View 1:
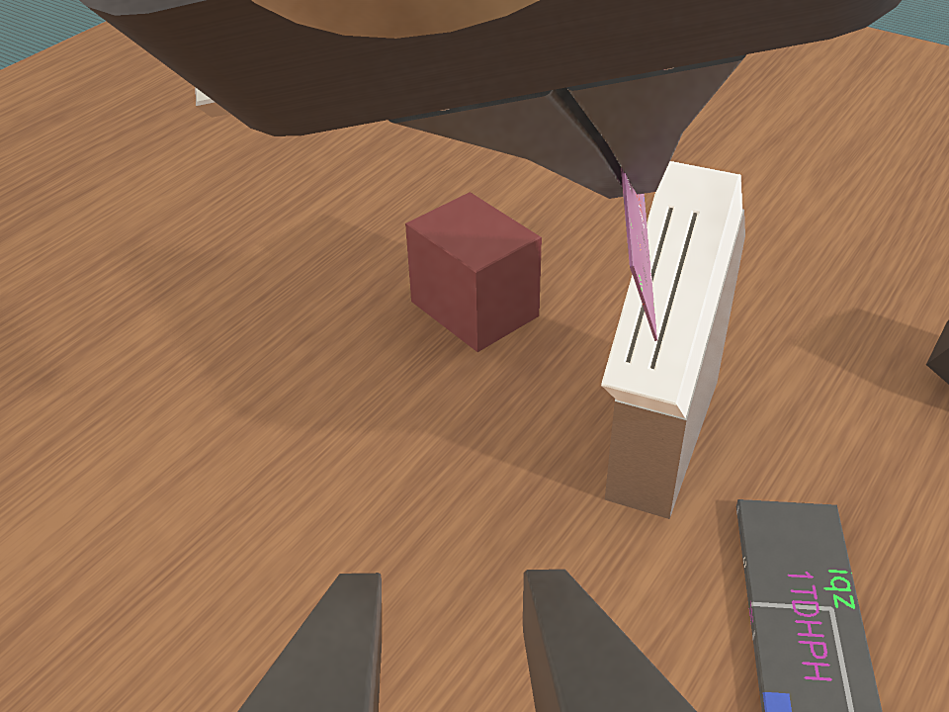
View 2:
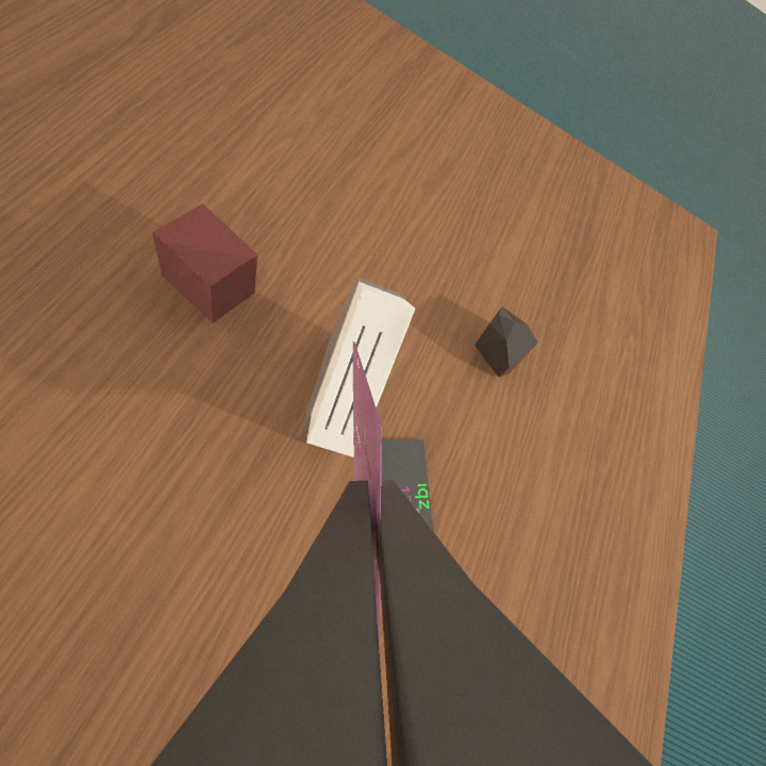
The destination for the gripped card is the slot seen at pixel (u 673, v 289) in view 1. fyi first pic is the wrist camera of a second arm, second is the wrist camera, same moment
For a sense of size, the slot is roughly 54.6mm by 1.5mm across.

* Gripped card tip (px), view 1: x=647, y=251
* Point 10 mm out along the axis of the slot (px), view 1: x=671, y=282
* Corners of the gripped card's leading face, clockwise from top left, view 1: x=638, y=169, x=641, y=169, x=657, y=336, x=654, y=336
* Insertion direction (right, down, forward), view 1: [0.26, 0.17, 0.95]
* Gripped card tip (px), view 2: x=354, y=409
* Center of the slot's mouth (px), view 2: x=360, y=385
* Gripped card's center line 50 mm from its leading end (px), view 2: x=364, y=467
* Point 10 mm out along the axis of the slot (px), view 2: x=361, y=391
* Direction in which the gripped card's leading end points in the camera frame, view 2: [-0.12, -0.28, 0.95]
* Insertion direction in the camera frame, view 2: [-0.09, -0.28, 0.96]
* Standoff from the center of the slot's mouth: 41 mm
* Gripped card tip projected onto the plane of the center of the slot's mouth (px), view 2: x=351, y=380
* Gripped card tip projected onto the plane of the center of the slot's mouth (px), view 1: x=660, y=283
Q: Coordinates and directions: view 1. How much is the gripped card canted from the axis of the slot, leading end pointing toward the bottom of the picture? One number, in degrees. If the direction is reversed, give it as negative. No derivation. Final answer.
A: 0
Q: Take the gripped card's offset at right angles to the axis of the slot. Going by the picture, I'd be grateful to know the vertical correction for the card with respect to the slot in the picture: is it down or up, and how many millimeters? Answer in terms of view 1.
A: Down, 2 mm
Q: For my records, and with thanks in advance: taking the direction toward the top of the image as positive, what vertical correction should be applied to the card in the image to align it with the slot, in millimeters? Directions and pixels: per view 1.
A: -2 mm
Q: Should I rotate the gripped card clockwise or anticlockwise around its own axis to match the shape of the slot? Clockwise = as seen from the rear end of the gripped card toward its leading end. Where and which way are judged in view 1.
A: Clockwise
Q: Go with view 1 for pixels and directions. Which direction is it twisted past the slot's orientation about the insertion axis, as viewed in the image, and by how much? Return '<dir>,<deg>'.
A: counterclockwise,20
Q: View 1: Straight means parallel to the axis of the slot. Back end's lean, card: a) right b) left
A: a
